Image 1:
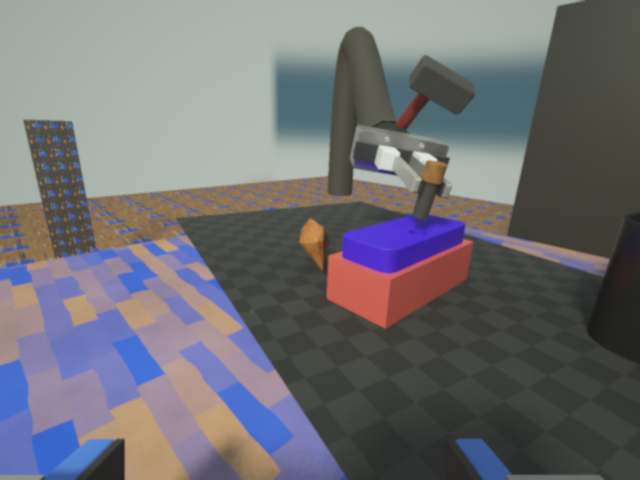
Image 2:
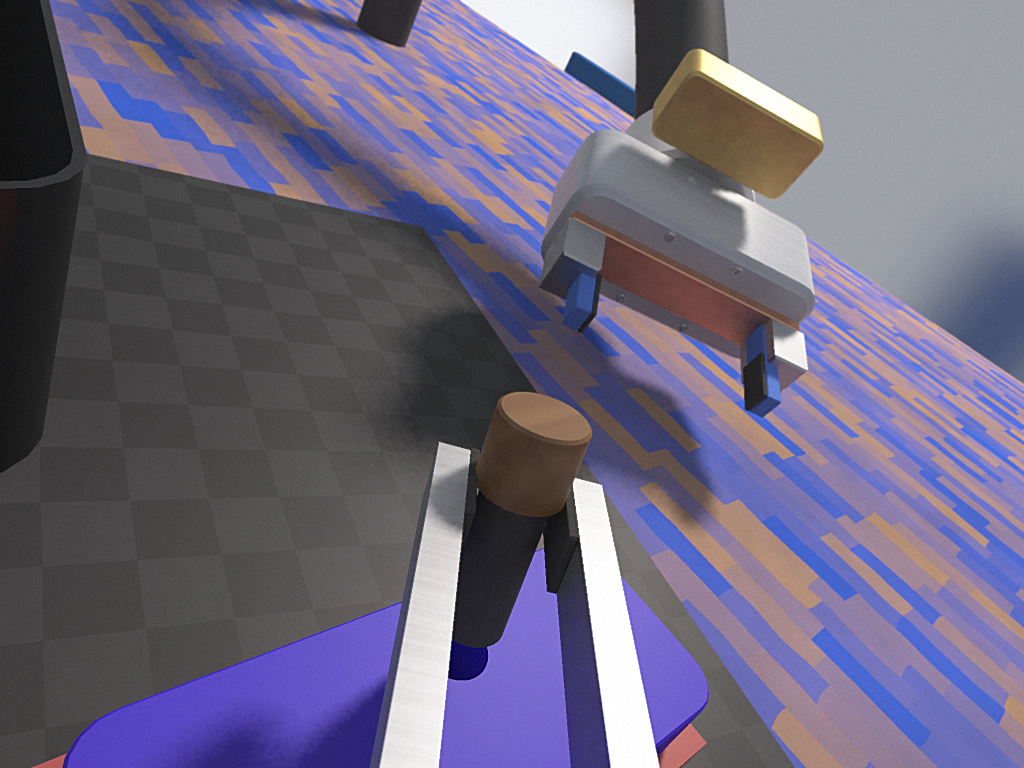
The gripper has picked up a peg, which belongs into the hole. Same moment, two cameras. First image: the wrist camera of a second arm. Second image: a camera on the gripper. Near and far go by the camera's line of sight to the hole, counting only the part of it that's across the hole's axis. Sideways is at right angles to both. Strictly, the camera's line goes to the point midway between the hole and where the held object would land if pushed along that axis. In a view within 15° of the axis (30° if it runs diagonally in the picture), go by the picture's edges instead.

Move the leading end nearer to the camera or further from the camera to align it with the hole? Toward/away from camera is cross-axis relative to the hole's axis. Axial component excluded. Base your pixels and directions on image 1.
Nearer
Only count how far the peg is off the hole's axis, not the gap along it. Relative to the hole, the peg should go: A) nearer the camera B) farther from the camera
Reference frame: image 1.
A
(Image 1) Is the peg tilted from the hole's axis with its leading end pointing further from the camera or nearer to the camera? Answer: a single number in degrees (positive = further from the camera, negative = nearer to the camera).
4
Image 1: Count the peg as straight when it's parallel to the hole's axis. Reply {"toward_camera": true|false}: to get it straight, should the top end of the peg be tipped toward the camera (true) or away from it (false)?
{"toward_camera": false}
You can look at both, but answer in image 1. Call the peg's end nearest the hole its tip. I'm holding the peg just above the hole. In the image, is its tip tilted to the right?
No
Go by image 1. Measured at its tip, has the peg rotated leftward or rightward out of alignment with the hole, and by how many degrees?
Leftward, 10°
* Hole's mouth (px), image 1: (417, 232)
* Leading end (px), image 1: (419, 217)
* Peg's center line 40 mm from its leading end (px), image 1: (436, 163)
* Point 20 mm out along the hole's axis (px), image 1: (421, 205)
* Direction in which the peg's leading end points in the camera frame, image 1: [-0.16, 0.89, 0.43]
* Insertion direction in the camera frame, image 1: [-0.03, 0.95, 0.32]
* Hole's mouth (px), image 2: (453, 646)
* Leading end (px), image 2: (469, 624)
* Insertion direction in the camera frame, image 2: [-0.42, 0.77, 0.48]
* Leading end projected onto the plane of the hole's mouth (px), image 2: (446, 660)
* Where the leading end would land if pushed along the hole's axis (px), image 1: (417, 231)
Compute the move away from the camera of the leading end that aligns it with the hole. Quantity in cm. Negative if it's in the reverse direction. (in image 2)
0.35
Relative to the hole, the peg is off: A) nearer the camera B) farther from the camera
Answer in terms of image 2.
A
